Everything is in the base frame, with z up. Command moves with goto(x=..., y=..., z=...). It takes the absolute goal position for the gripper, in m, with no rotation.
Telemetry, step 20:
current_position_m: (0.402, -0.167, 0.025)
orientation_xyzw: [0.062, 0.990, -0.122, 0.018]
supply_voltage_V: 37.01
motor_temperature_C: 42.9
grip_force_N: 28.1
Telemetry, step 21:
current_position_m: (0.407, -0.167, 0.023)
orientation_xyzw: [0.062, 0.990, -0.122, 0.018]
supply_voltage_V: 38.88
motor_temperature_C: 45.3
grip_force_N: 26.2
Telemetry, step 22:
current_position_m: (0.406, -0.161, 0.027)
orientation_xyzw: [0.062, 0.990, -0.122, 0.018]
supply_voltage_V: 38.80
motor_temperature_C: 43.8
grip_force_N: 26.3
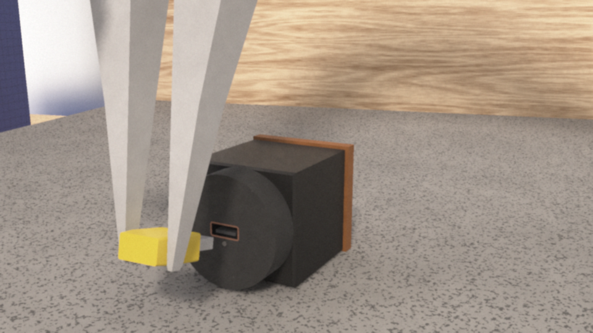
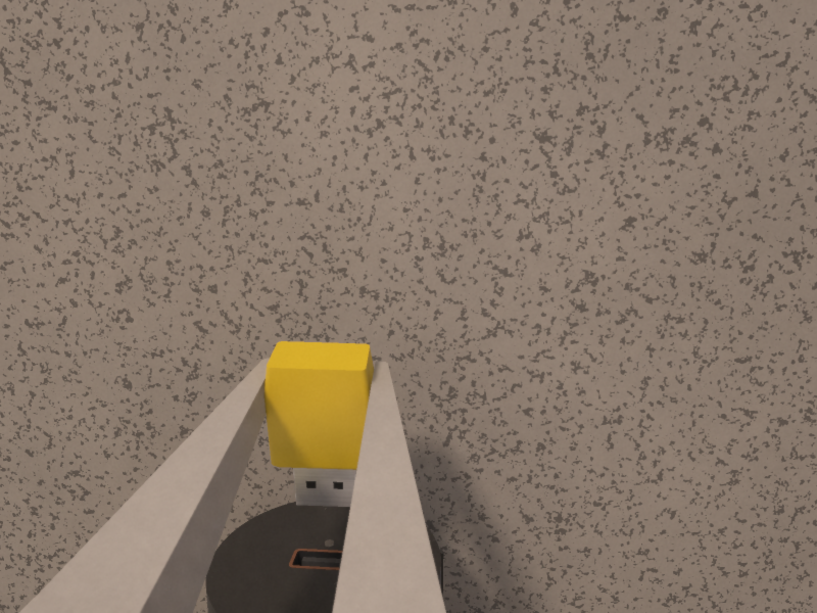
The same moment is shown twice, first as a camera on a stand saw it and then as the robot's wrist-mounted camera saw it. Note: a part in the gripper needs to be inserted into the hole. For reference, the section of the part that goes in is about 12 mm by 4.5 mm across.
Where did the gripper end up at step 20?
(0.402, -0.167, 0.025)
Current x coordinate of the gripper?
0.406 m
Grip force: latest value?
26.3 N
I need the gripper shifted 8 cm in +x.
goto(x=0.486, y=-0.161, z=0.027)
